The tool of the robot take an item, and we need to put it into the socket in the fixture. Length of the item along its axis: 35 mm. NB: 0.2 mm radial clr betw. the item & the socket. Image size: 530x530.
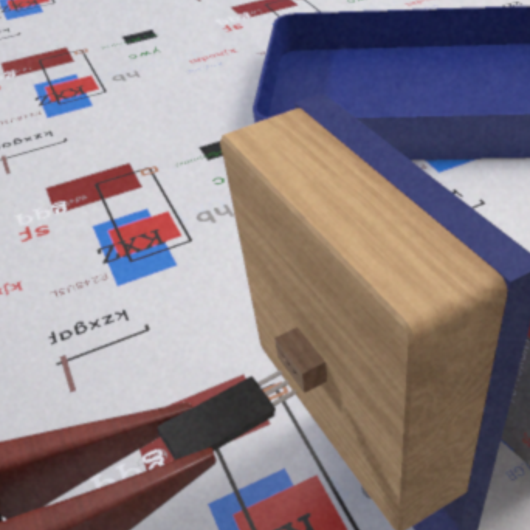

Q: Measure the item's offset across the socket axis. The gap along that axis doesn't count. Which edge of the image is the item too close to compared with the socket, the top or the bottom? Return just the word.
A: bottom
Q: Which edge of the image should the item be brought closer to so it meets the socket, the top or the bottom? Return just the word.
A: top
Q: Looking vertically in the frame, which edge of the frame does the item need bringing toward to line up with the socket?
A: The top edge
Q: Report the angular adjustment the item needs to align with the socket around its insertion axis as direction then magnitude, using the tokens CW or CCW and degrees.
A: CCW 13
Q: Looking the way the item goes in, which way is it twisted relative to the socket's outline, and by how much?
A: Clockwise, 13°
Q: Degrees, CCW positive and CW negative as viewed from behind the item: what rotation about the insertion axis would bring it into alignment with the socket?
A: 13°
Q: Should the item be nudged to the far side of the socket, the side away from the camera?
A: Yes
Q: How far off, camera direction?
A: 8.1 mm too close to the camera.
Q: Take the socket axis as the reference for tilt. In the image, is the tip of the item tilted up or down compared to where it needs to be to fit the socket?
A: up
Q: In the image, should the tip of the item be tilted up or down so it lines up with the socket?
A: down
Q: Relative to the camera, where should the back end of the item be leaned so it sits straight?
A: Away from the camera
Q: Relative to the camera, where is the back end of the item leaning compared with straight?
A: Toward the camera
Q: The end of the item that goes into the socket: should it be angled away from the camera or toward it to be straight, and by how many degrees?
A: Toward the camera, 5°
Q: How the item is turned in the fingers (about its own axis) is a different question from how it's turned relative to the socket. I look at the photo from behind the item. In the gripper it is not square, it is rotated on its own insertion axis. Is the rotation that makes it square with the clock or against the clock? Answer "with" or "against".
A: against
